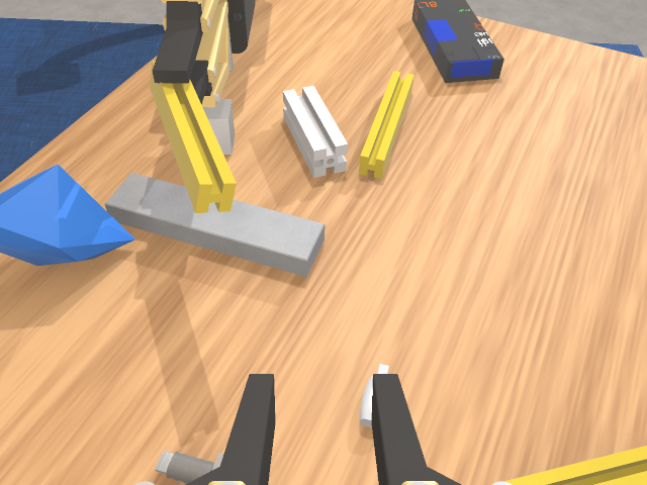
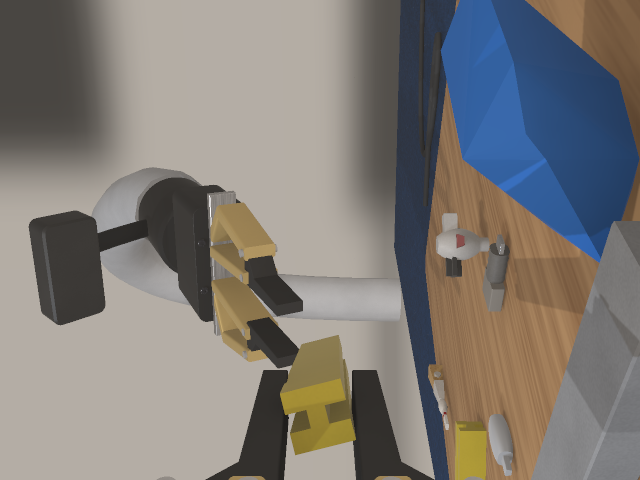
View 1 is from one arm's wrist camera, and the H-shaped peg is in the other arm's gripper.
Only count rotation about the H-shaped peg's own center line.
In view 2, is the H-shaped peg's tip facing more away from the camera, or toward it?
Away

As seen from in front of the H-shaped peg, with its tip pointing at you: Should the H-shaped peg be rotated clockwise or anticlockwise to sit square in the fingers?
Anticlockwise

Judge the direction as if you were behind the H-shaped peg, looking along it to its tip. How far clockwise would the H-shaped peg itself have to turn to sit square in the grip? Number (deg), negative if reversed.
14

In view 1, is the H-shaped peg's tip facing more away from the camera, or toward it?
Toward

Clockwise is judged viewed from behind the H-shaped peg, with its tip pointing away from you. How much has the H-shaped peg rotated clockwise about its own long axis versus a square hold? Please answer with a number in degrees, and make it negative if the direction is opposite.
-14

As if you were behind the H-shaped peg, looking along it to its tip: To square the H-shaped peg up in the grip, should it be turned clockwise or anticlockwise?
Clockwise
